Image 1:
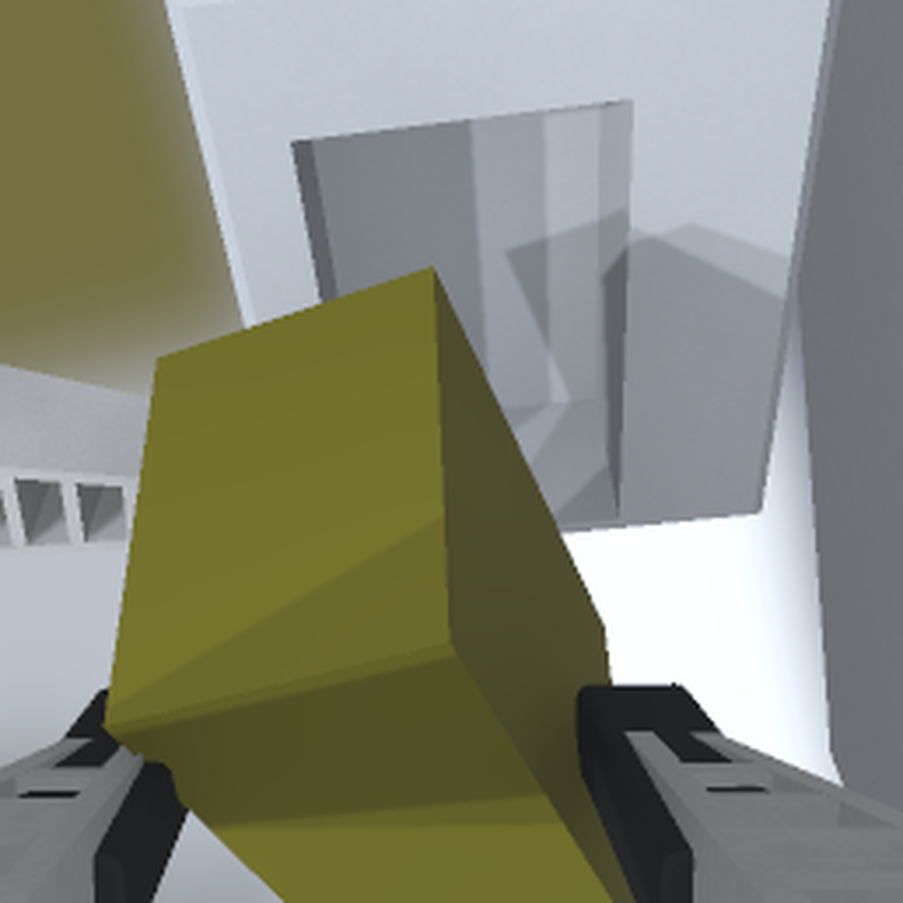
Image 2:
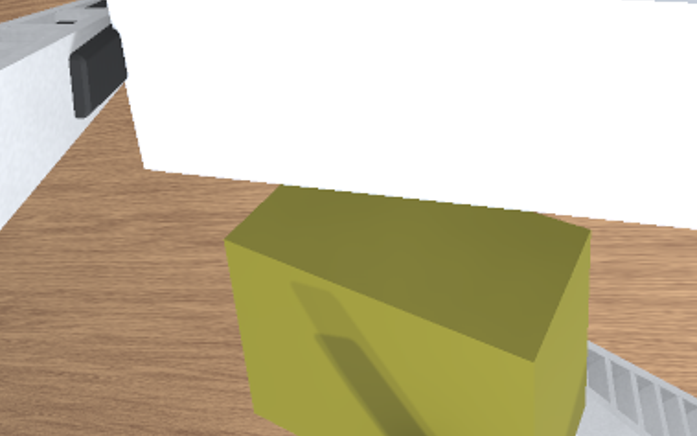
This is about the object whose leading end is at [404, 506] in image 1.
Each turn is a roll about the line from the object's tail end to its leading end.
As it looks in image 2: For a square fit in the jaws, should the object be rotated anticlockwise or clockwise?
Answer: anticlockwise

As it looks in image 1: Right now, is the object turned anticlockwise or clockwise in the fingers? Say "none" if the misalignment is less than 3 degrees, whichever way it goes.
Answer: anticlockwise

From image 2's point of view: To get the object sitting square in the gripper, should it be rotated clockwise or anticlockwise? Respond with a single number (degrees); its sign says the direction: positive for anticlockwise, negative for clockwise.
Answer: +21.8

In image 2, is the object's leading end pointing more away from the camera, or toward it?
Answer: toward
